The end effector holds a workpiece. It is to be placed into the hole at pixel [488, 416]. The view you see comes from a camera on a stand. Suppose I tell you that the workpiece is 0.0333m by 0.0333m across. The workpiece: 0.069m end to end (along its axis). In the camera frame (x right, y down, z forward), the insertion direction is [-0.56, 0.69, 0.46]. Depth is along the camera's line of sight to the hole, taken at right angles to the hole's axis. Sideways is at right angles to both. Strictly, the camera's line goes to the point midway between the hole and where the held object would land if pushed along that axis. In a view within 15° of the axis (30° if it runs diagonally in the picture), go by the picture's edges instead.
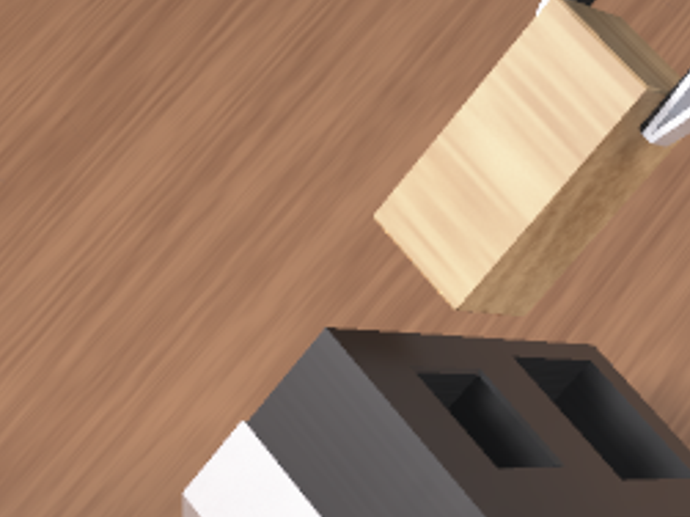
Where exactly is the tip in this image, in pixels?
[447, 268]

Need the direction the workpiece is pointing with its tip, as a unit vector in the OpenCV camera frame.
[-0.56, 0.69, 0.46]

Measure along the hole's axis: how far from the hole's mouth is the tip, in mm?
28 mm

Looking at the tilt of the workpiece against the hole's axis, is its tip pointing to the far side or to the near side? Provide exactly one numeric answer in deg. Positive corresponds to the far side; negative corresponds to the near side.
0

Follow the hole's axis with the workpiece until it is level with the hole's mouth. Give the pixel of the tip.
[379, 349]
